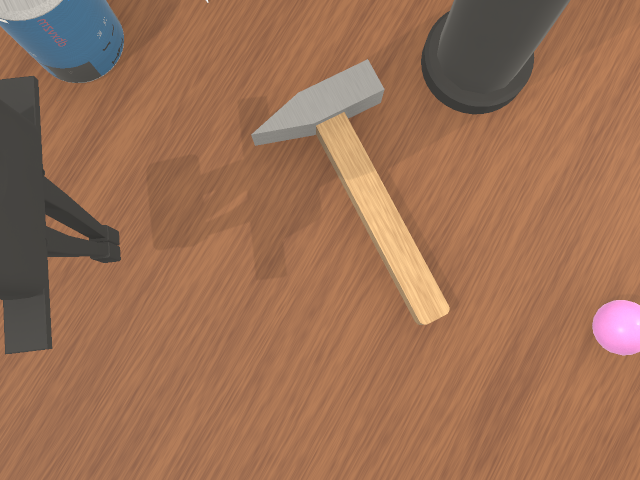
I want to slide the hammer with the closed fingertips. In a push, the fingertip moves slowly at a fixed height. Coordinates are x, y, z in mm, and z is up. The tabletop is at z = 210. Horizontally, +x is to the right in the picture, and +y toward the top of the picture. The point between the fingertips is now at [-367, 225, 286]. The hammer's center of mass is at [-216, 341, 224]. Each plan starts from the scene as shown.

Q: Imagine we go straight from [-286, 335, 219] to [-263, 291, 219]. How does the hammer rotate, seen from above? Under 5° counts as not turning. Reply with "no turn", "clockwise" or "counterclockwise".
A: counterclockwise

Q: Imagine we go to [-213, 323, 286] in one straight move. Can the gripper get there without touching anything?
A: Yes.

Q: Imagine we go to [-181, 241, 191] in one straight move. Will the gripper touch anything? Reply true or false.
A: true

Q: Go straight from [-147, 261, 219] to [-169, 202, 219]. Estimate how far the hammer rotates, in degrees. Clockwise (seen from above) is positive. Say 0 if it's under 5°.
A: 14

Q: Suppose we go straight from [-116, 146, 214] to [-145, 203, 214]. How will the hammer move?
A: It slides along with almost no turn.

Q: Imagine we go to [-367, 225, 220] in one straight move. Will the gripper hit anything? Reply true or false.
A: false

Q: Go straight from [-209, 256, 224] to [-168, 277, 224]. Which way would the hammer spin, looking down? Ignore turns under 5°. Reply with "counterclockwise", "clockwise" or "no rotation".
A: counterclockwise

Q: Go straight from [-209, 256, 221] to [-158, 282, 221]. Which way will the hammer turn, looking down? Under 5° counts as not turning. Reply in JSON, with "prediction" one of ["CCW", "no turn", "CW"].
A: {"prediction": "CCW"}

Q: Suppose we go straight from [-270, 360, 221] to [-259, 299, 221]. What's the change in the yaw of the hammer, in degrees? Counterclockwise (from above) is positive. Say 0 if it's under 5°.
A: 28
